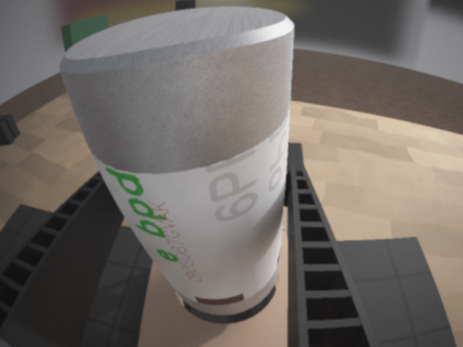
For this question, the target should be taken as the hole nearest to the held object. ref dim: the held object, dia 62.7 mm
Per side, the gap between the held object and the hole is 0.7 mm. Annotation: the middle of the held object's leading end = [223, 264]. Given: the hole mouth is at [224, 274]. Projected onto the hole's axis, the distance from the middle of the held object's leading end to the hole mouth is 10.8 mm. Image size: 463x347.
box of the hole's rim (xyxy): [172, 233, 278, 323]
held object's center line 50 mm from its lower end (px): [208, 209]
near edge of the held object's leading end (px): [233, 311]
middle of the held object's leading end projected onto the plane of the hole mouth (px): [225, 273]
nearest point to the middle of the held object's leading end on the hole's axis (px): [222, 265]
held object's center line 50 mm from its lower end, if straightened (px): [213, 203]

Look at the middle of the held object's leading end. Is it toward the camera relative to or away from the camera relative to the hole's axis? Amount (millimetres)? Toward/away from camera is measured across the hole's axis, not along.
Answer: away, 1 mm

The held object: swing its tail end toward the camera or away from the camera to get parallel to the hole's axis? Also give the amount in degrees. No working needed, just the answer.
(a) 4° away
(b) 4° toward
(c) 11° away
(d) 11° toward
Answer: a

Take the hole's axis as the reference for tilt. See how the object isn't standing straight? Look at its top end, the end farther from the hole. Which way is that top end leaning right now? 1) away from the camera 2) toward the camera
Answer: 2
